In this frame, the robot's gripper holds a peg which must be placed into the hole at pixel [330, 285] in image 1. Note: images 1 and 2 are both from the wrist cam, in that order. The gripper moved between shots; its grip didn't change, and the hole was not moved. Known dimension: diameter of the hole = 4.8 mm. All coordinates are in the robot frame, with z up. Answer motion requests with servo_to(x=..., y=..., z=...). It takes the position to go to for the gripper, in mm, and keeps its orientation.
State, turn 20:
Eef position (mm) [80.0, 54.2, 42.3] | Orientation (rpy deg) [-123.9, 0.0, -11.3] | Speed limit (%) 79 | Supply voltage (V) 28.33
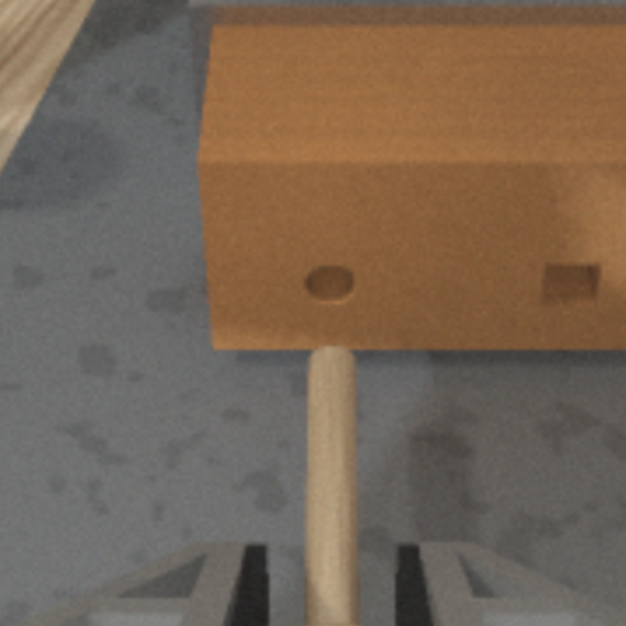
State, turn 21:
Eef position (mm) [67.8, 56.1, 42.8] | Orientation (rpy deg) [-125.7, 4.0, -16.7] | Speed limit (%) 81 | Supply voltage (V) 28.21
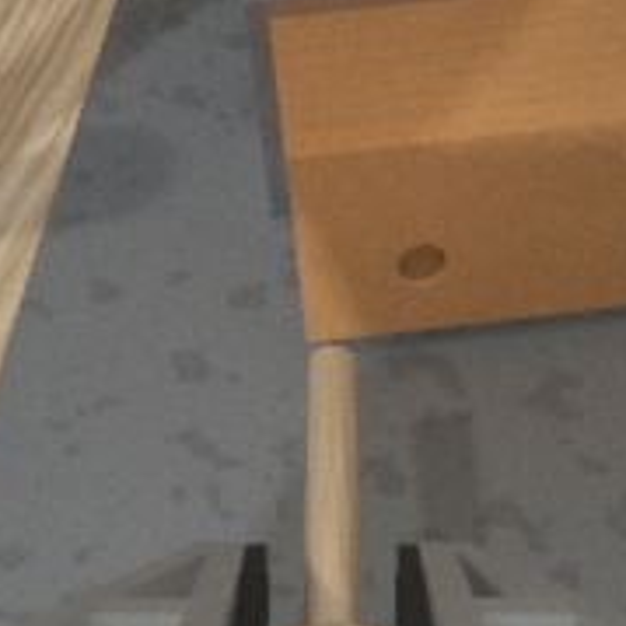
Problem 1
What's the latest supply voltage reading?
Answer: 28.21 V
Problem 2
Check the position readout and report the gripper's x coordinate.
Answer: 67.8
